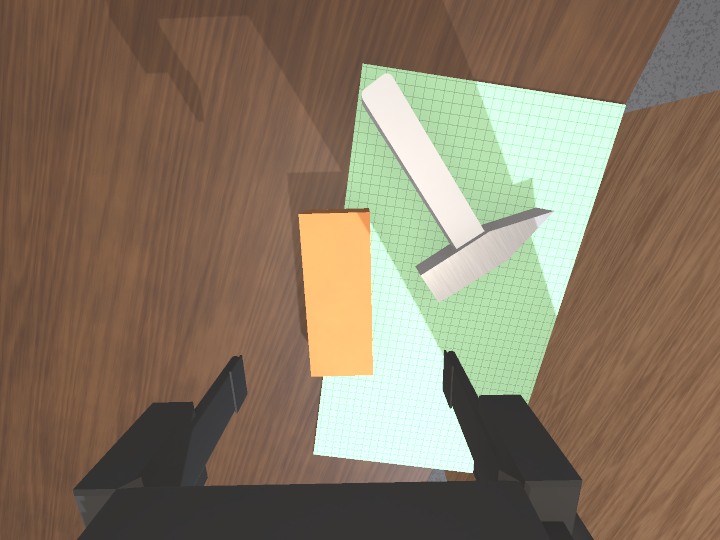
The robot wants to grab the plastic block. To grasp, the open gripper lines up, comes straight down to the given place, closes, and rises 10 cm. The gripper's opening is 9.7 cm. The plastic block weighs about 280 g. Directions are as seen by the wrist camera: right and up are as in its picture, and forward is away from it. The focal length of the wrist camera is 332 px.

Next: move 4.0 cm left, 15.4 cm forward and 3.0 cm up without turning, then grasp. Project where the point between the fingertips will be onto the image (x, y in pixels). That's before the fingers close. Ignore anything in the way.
(310, 290)

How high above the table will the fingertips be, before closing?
0.7 cm

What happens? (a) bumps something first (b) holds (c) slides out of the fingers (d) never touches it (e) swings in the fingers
a

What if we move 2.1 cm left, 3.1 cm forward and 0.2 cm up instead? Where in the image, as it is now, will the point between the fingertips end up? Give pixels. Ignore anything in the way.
(309, 353)

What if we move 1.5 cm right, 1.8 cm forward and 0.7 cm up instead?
(372, 349)
